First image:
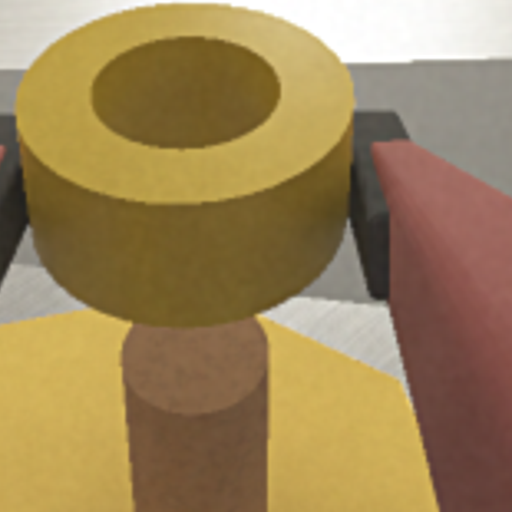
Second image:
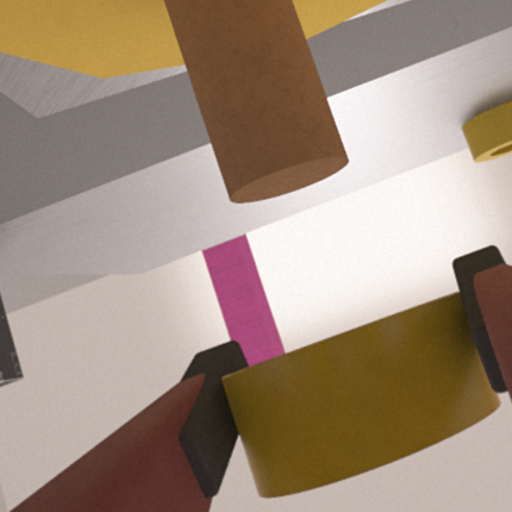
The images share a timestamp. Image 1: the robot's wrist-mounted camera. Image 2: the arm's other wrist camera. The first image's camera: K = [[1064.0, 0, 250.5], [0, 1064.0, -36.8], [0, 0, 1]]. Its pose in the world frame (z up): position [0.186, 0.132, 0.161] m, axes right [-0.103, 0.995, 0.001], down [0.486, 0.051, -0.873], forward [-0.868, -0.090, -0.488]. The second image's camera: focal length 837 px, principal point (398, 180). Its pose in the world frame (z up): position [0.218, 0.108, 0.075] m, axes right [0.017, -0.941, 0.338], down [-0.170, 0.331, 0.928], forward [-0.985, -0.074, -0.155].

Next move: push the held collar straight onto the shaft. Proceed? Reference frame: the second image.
Yes. It's lined up and straight, so guide it straight on.
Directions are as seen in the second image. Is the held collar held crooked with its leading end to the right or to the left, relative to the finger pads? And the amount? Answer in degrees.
0 deg
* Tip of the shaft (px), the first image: (195, 350)
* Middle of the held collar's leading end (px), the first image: (190, 206)
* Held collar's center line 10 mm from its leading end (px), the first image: (187, 140)
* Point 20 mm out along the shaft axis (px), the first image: (191, 236)
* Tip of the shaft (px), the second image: (290, 180)
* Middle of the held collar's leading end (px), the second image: (342, 333)
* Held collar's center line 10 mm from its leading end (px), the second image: (364, 397)
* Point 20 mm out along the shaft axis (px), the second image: (332, 303)
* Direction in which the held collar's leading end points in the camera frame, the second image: [-0.34, -0.93, 0.15]
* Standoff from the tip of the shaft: 24.8 mm
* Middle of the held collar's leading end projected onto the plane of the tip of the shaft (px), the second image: (290, 180)
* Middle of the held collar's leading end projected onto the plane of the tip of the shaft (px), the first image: (195, 350)
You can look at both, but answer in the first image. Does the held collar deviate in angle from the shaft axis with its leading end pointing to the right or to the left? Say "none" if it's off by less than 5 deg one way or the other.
none
